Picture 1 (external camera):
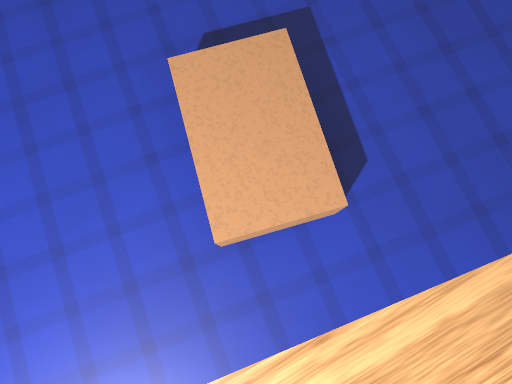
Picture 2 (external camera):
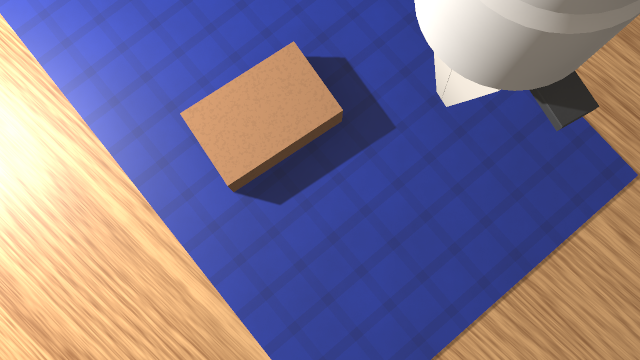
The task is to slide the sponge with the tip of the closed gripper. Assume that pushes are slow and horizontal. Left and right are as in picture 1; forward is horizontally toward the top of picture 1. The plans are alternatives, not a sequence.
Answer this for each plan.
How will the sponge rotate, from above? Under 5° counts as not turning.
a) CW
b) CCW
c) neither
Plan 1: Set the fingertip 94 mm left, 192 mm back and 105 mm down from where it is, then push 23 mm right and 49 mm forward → b
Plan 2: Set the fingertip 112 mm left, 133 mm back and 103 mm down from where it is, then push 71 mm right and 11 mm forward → b
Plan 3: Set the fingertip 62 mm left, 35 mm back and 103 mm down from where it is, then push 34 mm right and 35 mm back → a
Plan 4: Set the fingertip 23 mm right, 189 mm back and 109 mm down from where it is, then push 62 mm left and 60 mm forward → c
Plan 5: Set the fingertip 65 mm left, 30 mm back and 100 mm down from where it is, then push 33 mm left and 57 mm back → b
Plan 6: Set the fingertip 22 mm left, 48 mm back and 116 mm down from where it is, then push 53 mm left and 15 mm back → b
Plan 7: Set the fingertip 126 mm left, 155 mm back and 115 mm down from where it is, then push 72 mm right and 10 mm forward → b
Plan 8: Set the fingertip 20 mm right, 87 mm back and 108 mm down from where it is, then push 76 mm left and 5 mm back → b
